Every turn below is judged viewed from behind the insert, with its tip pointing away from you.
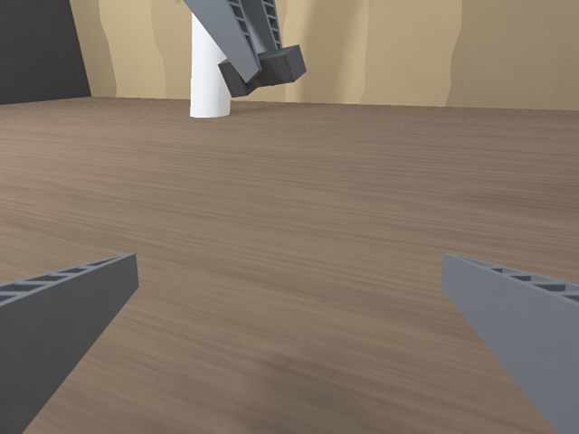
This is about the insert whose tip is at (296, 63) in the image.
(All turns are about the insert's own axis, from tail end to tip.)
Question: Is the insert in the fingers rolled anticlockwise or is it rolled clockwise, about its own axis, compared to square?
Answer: clockwise
